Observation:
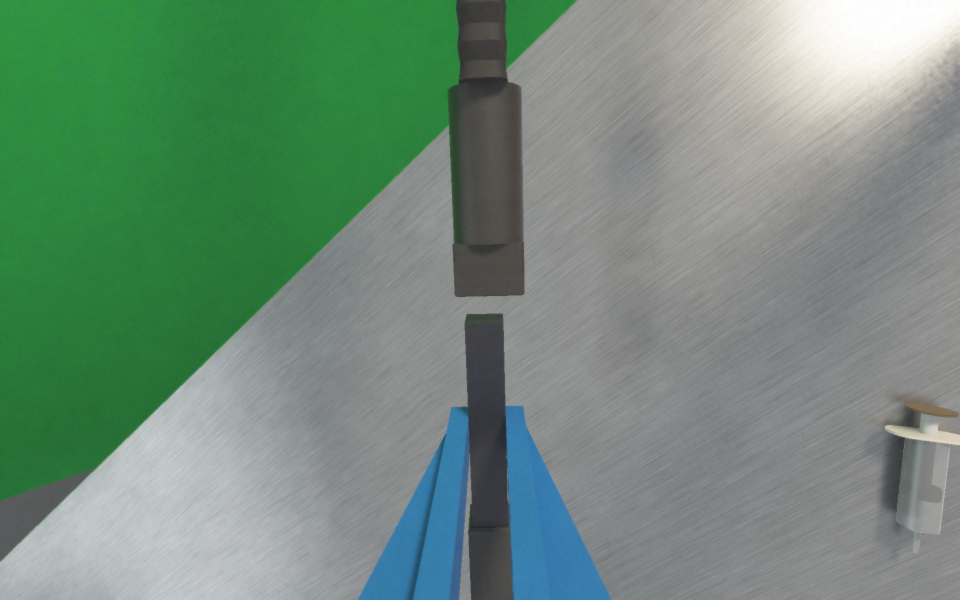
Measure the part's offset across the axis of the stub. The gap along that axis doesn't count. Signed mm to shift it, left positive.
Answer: 1.6 mm
